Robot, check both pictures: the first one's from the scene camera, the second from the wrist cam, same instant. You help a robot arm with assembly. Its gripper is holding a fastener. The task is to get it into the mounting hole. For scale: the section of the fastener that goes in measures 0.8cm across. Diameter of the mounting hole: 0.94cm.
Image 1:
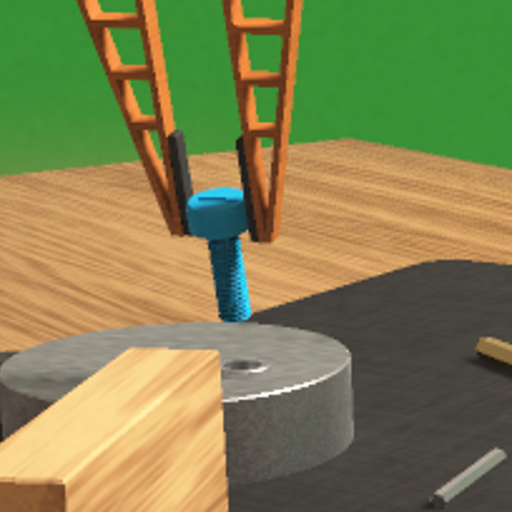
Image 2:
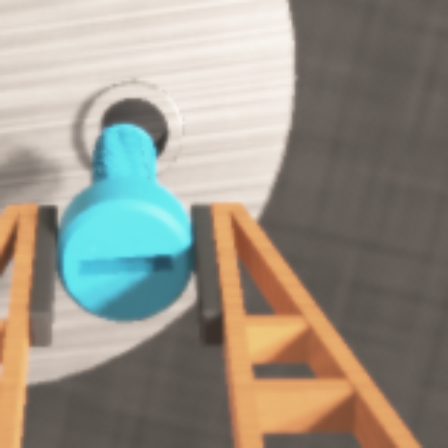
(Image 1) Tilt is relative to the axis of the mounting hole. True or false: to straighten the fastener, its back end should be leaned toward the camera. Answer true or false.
false
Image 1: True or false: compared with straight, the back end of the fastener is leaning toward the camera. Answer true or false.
true
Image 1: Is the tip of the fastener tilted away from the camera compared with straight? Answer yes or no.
yes
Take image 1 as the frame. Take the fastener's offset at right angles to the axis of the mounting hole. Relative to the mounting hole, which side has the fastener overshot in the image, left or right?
Left
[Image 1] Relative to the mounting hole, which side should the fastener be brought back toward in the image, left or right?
Right
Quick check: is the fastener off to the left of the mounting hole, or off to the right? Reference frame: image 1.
It's off to the left.
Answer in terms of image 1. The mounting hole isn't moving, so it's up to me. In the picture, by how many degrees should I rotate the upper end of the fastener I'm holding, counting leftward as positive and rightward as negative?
-5°
